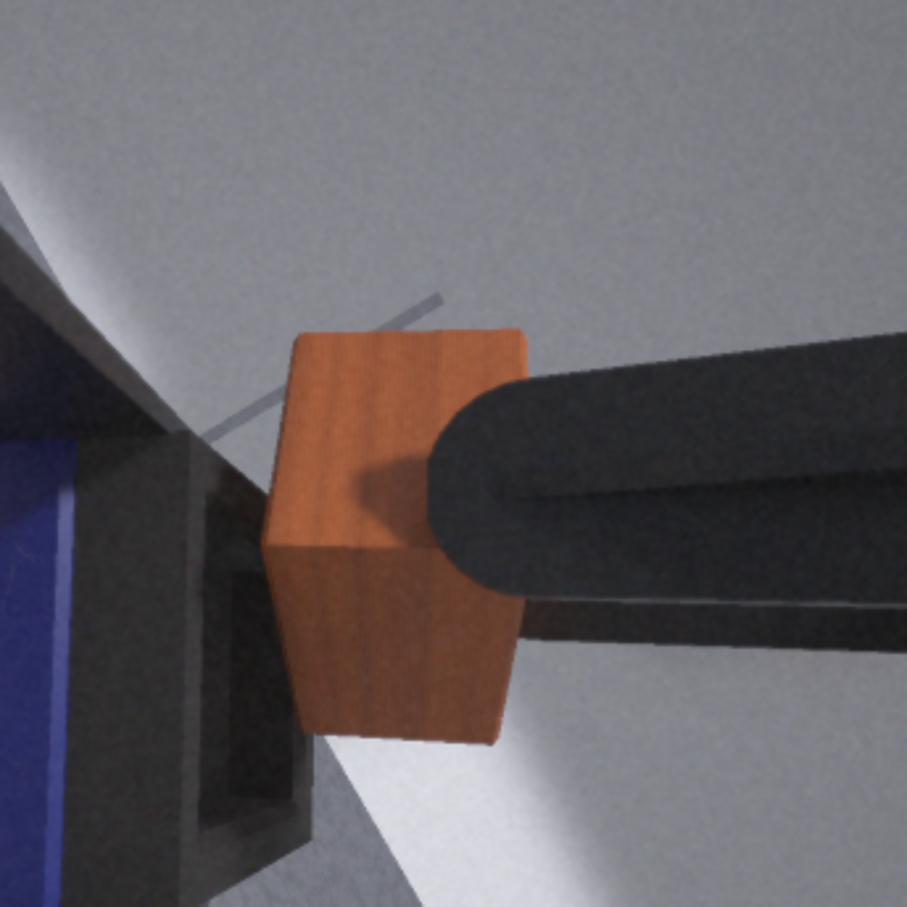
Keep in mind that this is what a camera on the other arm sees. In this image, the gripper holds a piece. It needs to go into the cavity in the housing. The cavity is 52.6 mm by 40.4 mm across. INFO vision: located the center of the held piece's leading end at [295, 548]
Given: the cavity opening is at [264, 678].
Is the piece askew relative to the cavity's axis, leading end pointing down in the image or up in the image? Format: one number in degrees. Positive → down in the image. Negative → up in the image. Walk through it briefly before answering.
Leading end at [295, 548]
10 mm back along its center line: [366, 550]
If it were straight, that would be at [365, 546]
The difference has a component of 3.5 px down in the image
At about 7.18 px/mm, that's 3.5 / 7.18 = 0.5 mm
Its tail end leans asin(0.5 / 10) = 3° that way, so its leading end points up in the image
So: -3
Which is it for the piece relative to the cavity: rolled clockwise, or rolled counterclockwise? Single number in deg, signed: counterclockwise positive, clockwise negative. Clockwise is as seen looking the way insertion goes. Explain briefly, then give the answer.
Across its leading end, its midline runs from [282, 648] to [307, 461]
Matched to the cavity, that would run from [289, 665] to [301, 434]
So it's rolled about 28° clockwise
So: -28
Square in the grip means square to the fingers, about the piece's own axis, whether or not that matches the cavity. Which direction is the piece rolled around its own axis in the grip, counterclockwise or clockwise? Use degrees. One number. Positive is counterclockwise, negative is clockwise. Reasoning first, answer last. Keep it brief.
Across its leading end, its midline runs from [282, 648] to [307, 461]
Square in the fingers, that would run from [289, 665] to [301, 433]
So it's rolled about 28° clockwise
So: -28
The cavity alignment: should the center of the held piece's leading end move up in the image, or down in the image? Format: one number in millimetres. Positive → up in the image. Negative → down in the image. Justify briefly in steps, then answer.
Leading end at [295, 548], cavity at [264, 678]
Gap along the axis ≈ 6.2 mm
Pushed straight in, it lands at [253, 549]
Its miss has a component of 128.5 px up in the image
Scale that way ≈ 6.83 px/mm
Offset = 128.5 / 6.83 = 18.8 mm
So: -18.8
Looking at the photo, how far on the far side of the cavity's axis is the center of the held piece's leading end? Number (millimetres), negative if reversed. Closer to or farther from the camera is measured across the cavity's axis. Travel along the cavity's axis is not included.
-5.1
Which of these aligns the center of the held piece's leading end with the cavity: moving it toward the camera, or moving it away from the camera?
away
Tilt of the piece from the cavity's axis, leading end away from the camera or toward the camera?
toward
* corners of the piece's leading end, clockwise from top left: [292, 342], [318, 551], [297, 726], [260, 542]
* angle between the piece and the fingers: 6 degrees
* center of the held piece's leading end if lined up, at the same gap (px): [305, 678]
